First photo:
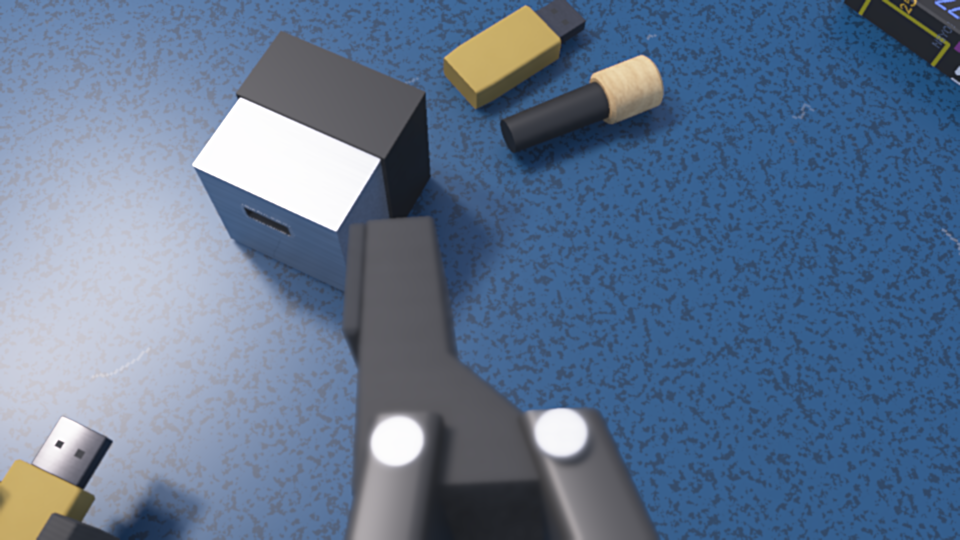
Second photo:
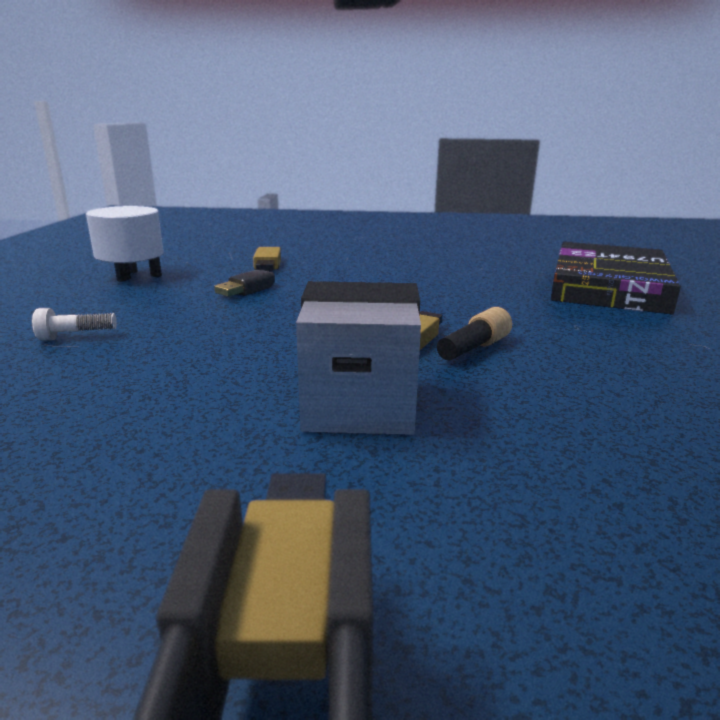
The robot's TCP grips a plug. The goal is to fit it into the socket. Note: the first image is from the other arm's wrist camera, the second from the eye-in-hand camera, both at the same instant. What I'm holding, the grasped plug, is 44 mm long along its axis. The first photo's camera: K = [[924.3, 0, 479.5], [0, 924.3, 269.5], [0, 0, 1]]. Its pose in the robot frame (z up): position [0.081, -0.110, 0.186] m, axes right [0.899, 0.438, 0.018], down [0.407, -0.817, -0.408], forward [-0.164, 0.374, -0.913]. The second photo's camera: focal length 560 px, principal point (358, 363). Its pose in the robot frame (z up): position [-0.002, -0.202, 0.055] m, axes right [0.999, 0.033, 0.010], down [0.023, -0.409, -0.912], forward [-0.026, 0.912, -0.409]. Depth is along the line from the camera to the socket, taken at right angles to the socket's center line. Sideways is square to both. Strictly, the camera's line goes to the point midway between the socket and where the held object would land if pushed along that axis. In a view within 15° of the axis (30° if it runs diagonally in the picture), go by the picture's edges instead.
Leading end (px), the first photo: (88, 428)
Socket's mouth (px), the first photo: (267, 221)
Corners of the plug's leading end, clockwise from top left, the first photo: (61, 414), (106, 436), (114, 441), (69, 419)
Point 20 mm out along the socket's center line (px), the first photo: (223, 287)
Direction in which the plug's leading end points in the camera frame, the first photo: [0.41, -0.84, 0.36]
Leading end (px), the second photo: (299, 480)
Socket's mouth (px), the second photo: (351, 364)
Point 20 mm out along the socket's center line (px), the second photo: (348, 393)
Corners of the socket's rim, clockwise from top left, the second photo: (331, 356), (371, 357), (371, 372), (332, 371)
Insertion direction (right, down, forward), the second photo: [0.03, -0.41, 0.91]
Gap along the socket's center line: 62.5 mm
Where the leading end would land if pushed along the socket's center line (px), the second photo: (324, 364)
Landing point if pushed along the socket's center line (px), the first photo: (237, 207)
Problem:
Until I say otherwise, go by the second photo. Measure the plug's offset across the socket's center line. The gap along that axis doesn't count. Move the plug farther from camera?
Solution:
No
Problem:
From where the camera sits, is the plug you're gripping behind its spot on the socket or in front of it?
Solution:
Behind
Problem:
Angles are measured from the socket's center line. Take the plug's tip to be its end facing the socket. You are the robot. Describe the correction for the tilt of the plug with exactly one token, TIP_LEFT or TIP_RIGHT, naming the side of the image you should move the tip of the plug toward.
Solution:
TIP_RIGHT
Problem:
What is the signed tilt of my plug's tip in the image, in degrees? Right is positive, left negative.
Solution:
-2°
